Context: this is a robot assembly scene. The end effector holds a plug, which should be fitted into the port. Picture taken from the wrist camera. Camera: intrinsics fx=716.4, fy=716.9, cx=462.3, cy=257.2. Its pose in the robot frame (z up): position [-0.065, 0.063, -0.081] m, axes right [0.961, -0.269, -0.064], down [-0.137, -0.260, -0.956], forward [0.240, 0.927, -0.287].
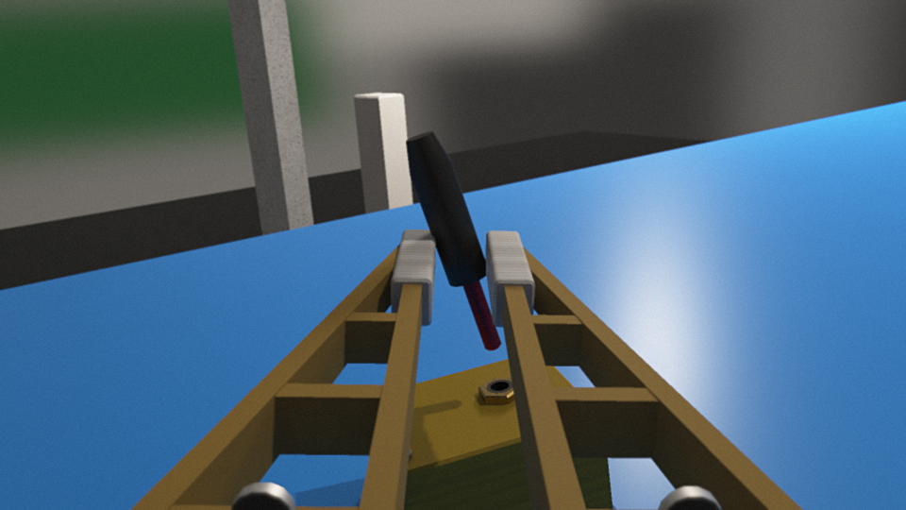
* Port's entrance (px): [499, 386]
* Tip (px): [493, 347]
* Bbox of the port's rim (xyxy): [490, 381, 509, 391]
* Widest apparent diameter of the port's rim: 19 px
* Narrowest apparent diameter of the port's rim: 9 px
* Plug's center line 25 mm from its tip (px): [458, 248]
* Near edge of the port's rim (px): [500, 391]
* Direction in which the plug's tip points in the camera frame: [0.32, 0.90, 0.30]
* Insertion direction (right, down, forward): [0.15, 0.94, 0.31]
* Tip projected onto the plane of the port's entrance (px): [499, 386]
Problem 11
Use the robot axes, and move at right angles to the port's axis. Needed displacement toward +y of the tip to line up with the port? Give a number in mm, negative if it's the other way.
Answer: 0.1
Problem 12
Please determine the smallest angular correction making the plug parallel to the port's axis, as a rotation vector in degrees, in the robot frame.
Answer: [3, 10, 0]
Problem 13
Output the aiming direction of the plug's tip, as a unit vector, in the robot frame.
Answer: [0.25, -0.05, -0.97]
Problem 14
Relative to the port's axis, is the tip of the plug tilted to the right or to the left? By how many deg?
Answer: 9.9 deg right
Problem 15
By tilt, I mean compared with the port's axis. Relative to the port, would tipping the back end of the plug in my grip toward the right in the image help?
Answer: Yes
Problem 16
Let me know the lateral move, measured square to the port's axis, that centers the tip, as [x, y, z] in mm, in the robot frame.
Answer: [0.1, 0.1, 0.0]
